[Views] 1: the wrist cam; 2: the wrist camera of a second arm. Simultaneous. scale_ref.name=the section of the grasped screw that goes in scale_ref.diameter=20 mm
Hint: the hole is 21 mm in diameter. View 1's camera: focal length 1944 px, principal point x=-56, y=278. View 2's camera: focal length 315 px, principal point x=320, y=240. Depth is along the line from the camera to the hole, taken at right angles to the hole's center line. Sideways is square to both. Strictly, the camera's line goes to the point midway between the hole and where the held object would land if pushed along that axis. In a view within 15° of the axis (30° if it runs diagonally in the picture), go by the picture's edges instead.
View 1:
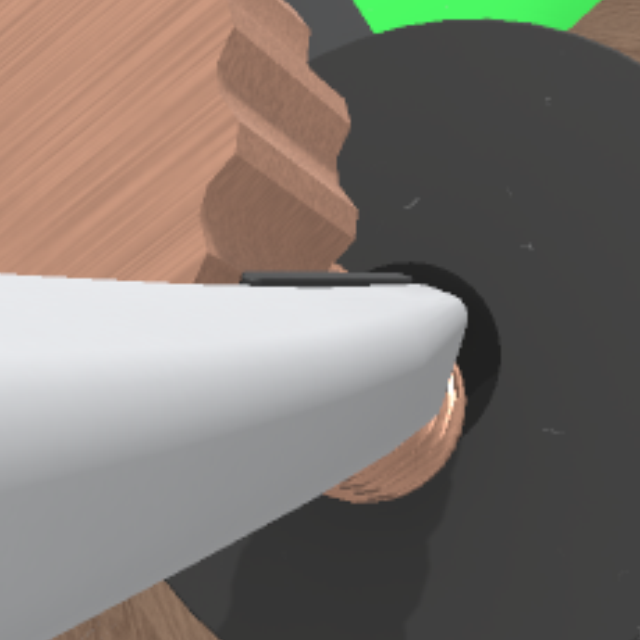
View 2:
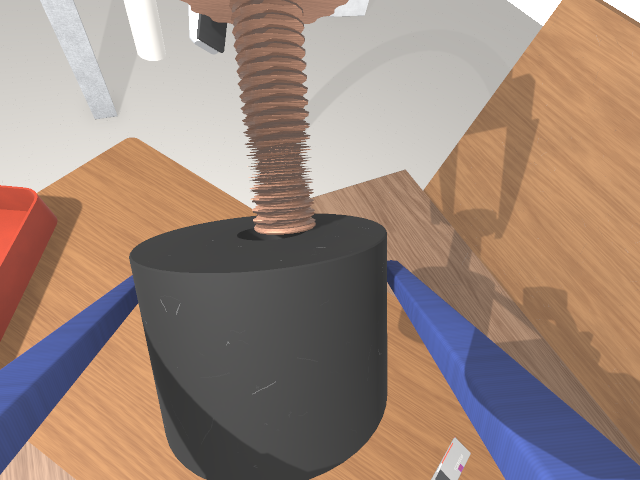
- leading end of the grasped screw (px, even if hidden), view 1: x=374, y=409
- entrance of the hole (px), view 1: x=398, y=361
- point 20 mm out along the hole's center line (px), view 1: x=320, y=313
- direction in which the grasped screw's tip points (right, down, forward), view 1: [0.55, 0.26, 0.79]
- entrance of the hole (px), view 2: x=272, y=231
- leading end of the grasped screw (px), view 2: x=285, y=228
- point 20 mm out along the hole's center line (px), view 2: x=266, y=164
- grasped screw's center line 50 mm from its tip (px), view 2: x=270, y=52
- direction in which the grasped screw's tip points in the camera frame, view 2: [0.05, 0.97, 0.24]
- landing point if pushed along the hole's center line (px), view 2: x=285, y=228
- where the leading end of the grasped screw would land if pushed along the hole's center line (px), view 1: x=375, y=409
